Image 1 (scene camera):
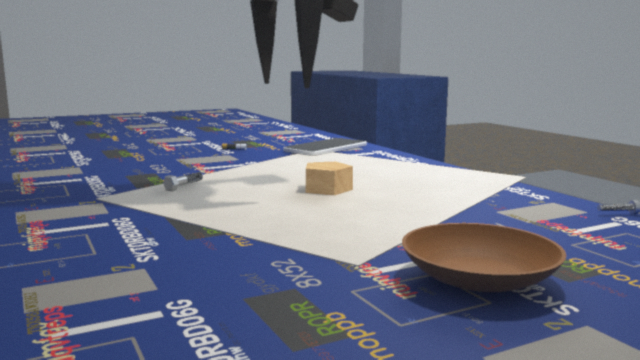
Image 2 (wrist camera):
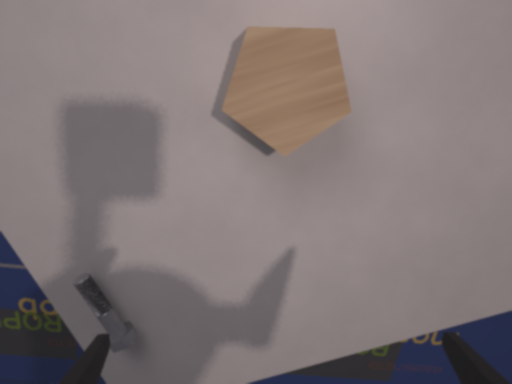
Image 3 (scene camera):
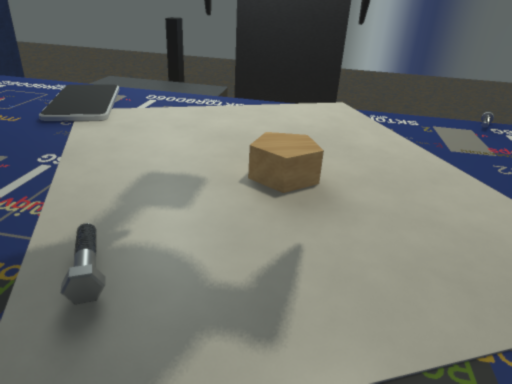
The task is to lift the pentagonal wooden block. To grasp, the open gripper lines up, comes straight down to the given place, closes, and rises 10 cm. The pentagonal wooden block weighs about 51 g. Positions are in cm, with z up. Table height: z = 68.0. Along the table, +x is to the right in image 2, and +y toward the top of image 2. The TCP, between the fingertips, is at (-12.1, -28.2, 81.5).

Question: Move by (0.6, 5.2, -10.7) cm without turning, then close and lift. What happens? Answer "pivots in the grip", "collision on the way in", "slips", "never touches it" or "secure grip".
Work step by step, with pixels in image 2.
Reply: Open fingertips: (178, 91) and (370, 94)
Their height above the table: 2.8 cm
Way in: clear.
The fingers overlap it by 0.4 cm from their tips.
Width at the pads: 6.0 cm
Once gripped, the pads press on it about 20° from head-on.
Weight: about 51 g
Center of mass: (284, 85), 0.4 cm horizontally from the middle of where it's gripped
The pads can hold that.
Answer: secure grip

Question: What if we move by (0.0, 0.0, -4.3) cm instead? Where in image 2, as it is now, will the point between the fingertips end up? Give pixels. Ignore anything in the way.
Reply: (269, 255)

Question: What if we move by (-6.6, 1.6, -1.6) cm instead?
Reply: (55, 261)

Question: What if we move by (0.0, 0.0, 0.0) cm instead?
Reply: (279, 337)

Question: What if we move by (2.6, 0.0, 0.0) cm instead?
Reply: (371, 335)

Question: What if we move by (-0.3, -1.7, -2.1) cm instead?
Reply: (264, 332)

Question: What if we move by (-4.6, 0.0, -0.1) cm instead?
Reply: (116, 337)
